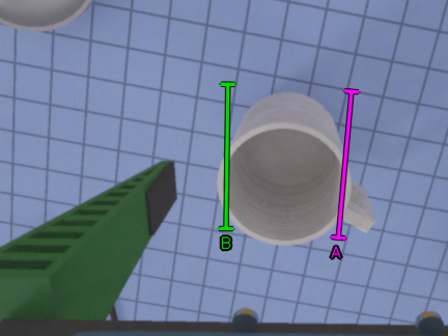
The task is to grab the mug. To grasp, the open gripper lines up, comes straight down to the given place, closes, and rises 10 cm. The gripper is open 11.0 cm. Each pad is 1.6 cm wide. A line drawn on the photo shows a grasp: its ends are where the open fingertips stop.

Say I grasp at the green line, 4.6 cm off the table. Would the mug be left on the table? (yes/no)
yes
